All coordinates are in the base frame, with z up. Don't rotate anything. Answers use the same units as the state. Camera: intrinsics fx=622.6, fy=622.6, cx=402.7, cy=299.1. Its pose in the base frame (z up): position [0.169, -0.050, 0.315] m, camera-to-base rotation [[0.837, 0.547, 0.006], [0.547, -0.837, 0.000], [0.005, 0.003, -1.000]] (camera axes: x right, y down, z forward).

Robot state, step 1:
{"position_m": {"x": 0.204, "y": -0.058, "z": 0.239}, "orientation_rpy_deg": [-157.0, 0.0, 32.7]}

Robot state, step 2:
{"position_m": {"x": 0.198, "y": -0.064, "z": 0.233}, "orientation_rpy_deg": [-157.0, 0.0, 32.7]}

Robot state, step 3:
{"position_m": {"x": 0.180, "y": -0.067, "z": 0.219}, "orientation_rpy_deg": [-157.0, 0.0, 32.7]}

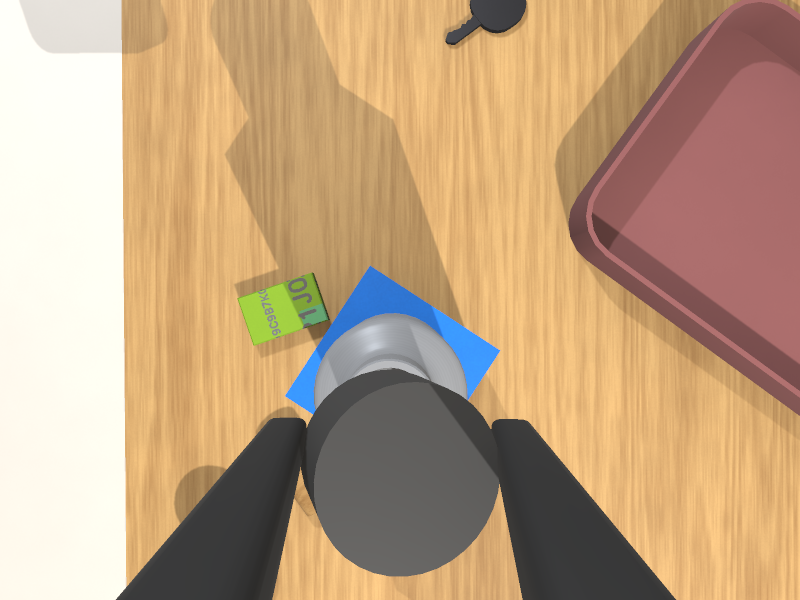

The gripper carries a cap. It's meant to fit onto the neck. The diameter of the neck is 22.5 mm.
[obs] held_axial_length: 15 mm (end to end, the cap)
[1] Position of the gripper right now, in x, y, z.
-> {"x": 0.180, "y": -0.067, "z": 0.219}
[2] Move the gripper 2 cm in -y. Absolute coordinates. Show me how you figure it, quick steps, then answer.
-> Now at {"x": 0.180, "y": -0.067, "z": 0.219}
Move by {"x": 0.000, "y": -0.020, "z": 0.000}
x: 0.180 + 0.000 = 0.180
y: -0.067 - 0.020 = -0.087
z: 0.219 + 0.000 = 0.219
So: {"x": 0.180, "y": -0.087, "z": 0.219}
